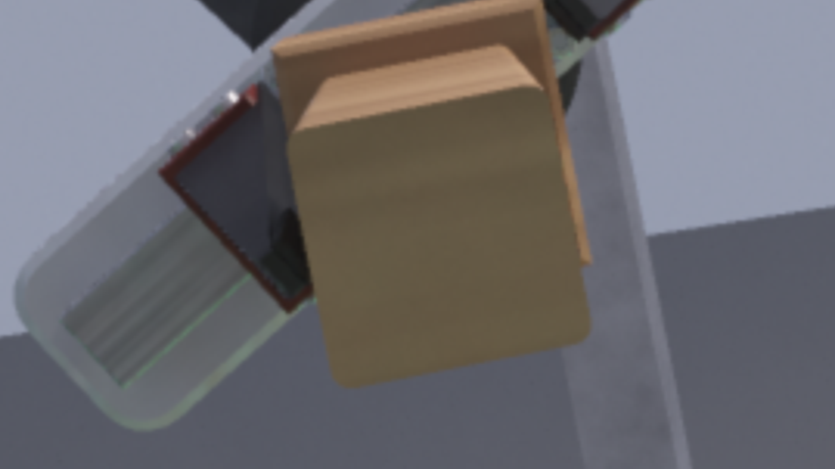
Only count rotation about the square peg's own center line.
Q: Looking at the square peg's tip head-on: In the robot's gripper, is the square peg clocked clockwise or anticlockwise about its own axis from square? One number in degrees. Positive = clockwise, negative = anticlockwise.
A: 31
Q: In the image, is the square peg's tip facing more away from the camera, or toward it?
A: toward
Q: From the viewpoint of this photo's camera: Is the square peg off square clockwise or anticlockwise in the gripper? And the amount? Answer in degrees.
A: clockwise, 31 degrees
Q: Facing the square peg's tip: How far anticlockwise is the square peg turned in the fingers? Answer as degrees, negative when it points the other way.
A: -31
